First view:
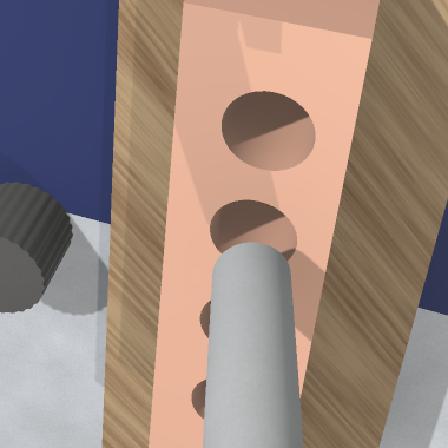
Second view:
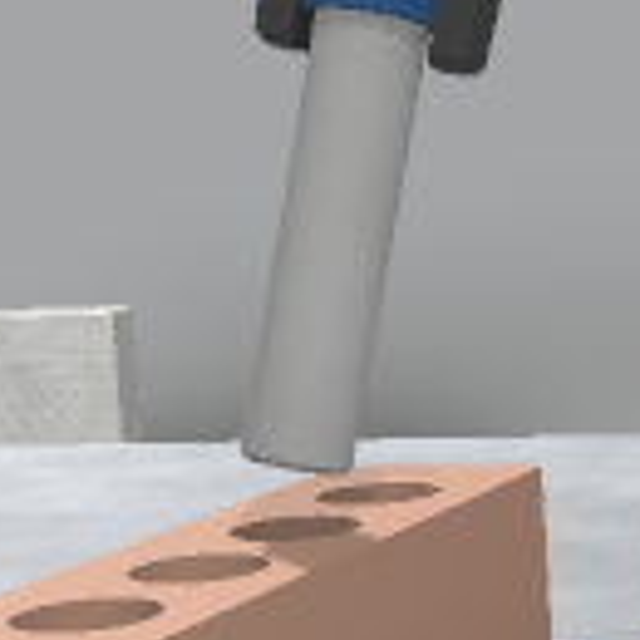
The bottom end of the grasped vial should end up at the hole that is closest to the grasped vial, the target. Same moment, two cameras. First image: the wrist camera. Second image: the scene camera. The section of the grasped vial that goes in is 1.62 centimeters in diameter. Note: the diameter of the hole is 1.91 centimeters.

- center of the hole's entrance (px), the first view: [253, 235]
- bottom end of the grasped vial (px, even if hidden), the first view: [251, 273]
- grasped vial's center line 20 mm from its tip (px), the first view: [252, 333]
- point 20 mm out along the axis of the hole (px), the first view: [233, 301]
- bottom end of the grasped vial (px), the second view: [294, 466]
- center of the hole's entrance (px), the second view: [294, 528]
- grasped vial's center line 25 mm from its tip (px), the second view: [325, 291]
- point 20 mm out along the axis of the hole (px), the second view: [284, 388]
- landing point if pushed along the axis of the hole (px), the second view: [299, 531]
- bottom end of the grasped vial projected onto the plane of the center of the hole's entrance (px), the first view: [260, 244]
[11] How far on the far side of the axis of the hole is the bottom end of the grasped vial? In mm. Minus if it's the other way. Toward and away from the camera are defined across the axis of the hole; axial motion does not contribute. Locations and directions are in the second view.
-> -3
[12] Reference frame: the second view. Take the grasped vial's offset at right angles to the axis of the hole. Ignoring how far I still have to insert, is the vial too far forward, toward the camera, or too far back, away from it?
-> It's too far forward.
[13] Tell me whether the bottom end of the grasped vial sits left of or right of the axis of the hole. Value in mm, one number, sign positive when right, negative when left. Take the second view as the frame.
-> 1
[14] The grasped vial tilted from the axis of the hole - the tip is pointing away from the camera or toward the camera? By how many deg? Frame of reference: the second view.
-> 4° toward
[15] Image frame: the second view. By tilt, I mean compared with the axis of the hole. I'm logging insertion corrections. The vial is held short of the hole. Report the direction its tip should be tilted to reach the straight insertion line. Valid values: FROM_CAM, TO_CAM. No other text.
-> FROM_CAM
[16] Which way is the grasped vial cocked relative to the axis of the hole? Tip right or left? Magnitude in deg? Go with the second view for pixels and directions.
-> 14° left
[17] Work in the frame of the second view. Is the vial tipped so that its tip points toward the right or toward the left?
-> Its tip points toward the left.
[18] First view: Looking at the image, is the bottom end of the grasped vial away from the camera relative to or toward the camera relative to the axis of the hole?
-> away
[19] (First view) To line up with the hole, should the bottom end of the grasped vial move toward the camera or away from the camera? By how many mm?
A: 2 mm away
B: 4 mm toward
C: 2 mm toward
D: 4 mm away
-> C
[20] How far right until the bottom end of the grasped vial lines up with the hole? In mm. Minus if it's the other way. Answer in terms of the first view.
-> -2
